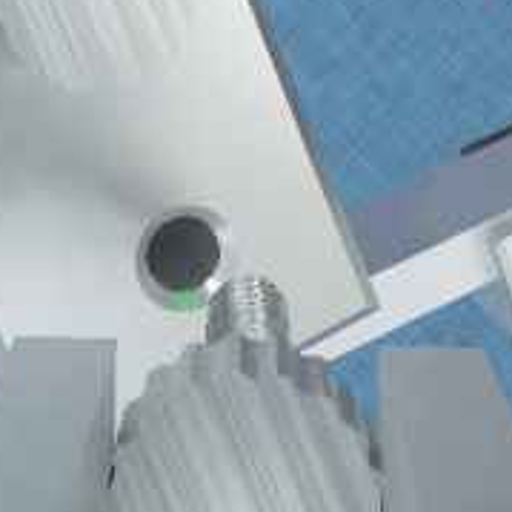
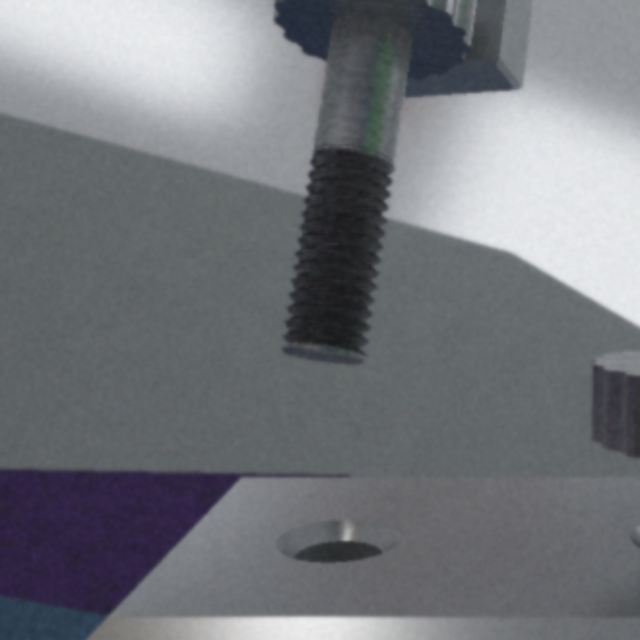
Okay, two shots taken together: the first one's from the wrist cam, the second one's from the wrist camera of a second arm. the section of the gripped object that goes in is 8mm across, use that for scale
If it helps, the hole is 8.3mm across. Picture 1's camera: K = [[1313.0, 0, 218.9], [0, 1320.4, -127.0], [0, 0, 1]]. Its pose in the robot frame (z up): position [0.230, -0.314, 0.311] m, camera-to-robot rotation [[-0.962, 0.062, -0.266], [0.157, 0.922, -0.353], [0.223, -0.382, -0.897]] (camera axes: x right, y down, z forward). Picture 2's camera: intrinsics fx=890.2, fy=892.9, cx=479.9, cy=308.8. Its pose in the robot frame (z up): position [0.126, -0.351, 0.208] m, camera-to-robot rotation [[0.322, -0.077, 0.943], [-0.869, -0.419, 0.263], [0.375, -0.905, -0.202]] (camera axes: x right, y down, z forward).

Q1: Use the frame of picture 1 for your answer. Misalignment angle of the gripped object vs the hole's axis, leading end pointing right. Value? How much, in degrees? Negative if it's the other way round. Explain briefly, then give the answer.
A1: Leading end at (248, 314)
30 mm back along its center line: (245, 455)
If it were straight, that would be at (368, 450)
The difference has a component of 117.1 px left
At about 12.95 px/mm, that's 117.1 / 12.95 = 9.0 mm
Its rear end leans asin(9.0 / 30) = 17° that way, so its leading end points right
Answer: 17
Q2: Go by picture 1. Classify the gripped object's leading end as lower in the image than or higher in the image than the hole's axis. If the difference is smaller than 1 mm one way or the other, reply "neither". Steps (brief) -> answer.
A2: Leading end at (248, 314), hole at (187, 258)
Gap along the axis ≈ 17.4 mm
Pushed straight in, it lands at (200, 260)
Its miss has a component of 3.3 px toward the bottom of the picture
Scale that way ≈ 9.24 px/mm
Offset = 3.3 / 9.24 = 0.4 mm
Answer: neither
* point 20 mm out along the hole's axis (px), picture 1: (240, 321)
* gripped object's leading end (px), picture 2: (323, 357)
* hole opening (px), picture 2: (338, 539)
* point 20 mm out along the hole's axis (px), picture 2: (335, 326)
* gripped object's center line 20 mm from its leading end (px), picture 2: (355, 148)
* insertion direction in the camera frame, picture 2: [0.00, 1.00, 0.09]
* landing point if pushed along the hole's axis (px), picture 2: (326, 544)
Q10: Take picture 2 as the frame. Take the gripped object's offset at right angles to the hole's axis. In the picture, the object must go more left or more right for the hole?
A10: More right
